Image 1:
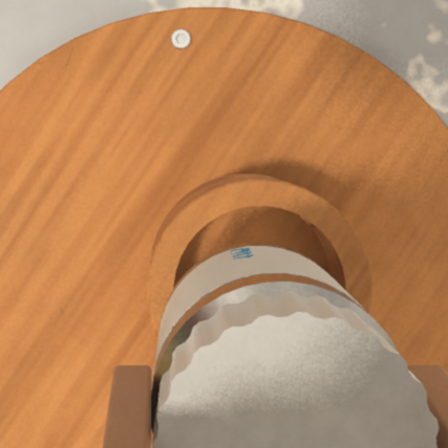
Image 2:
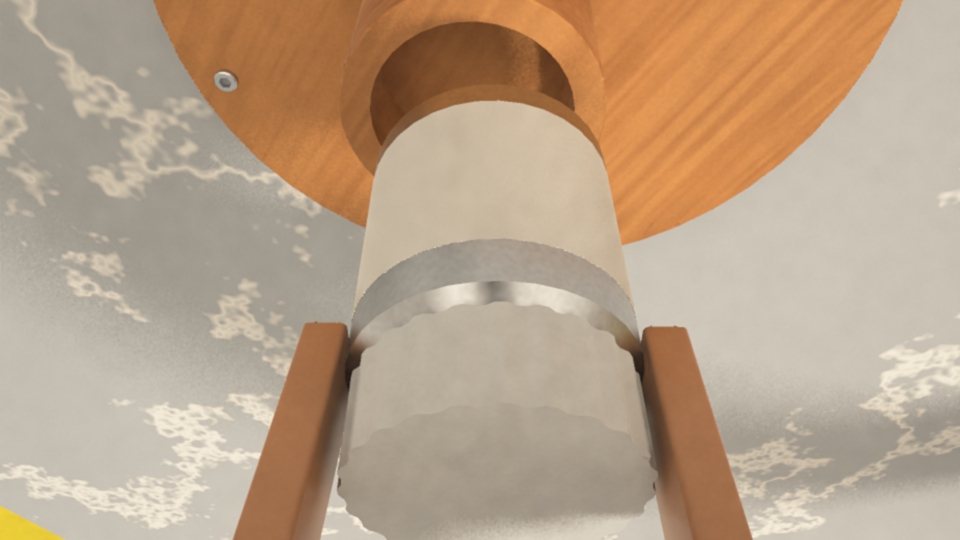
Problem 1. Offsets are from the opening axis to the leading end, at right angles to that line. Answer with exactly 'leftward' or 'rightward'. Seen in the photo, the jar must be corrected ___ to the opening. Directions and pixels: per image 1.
rightward

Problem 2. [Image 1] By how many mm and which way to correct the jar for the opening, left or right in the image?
3.4 mm right

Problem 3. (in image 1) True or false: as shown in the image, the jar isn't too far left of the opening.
False

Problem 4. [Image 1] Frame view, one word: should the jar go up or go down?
up

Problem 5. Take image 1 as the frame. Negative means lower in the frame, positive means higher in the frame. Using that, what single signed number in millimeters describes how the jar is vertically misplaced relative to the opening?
-3.8 mm
